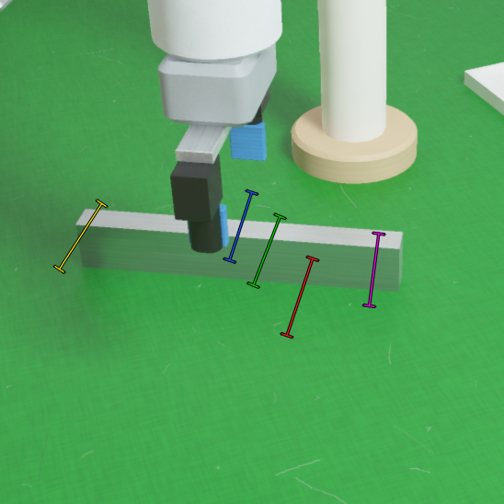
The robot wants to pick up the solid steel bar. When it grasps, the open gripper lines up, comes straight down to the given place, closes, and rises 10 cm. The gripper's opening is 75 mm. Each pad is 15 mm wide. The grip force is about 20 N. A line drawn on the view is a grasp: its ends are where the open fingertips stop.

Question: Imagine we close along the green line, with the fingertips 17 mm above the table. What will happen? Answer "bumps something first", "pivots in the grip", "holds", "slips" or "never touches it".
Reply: holds
